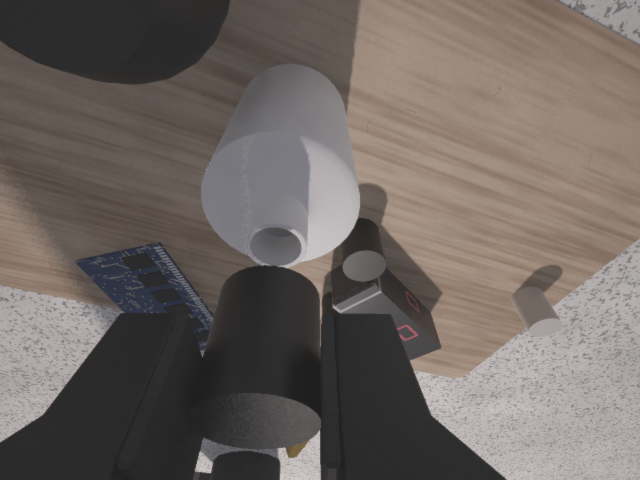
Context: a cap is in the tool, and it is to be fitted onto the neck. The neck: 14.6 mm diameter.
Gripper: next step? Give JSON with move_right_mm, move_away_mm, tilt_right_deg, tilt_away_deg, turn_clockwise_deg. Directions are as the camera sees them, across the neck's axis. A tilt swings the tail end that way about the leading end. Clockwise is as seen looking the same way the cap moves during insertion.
{"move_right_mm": -0.3, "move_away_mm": -0.1, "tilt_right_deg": 0, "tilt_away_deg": 0, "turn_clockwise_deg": 0}

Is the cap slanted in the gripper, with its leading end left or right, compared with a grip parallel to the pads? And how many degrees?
0 degrees

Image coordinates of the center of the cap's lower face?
(270, 299)

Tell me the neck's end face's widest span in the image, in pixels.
63

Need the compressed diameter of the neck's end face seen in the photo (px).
46

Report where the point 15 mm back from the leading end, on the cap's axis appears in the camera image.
(261, 369)

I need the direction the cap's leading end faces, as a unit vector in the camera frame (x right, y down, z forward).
[-0.01, -0.65, 0.76]

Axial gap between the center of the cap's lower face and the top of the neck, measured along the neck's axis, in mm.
15.3 mm

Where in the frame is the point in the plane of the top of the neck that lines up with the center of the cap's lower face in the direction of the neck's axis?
(277, 247)

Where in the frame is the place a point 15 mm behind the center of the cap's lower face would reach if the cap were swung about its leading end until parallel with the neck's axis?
(261, 369)
